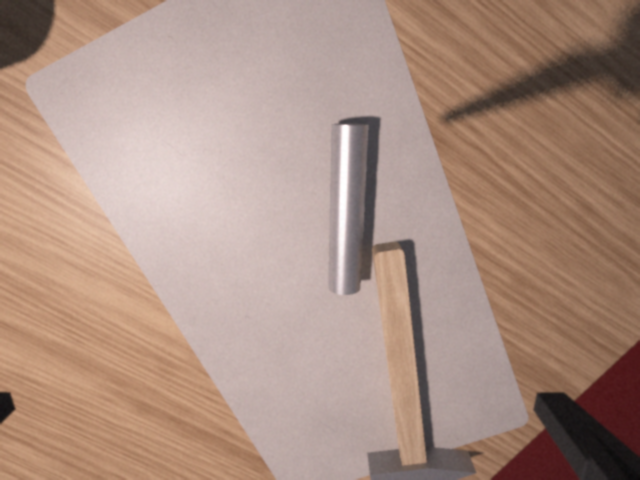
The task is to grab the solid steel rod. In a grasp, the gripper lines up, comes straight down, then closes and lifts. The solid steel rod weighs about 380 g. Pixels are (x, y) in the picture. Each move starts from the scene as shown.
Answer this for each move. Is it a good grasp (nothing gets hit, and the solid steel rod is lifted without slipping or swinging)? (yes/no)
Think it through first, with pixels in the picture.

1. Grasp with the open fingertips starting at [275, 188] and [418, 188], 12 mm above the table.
Way in: clear.
The fingers overlap it by 11 mm from their tips.
Width at the pads: 22 mm
Once gripped, the pads press on it about 5° from head-on.
Weight: about 380 g
Center of mass: [346, 211], 16 mm horizontally from the middle of where it's gripped
The pads can hold that.
Answer: yes

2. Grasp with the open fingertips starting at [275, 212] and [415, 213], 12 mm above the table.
Way in: clear.
The fingers overlap it by 11 mm from their tips.
Width at the pads: 22 mm
Once gripped, the pads press on it about 5° from head-on.
Weight: about 380 g
Center of mass: [346, 211], 1 mm horizontally from the middle of where it's gripped
The pads can hold that.
Answer: yes

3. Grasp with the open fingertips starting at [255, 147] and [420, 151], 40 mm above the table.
Way in: clear.
Between the pads: nothing. They close 16 mm short of it.
Answer: no

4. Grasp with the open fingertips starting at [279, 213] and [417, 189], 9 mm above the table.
Way in: clear.
The fingers overlap it by 15 mm from their tips.
Width at the pads: 24 mm
Once gripped, the pads press on it about 10° from head-on.
Weight: about 380 g
Center of mass: [346, 211], 6 mm horizontally from the middle of where it's gripped
The pads can hold that.
Answer: yes

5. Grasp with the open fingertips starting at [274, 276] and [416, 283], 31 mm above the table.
Way in: clear.
Between the pads: nothing. They close 8 mm short of it.
Answer: no
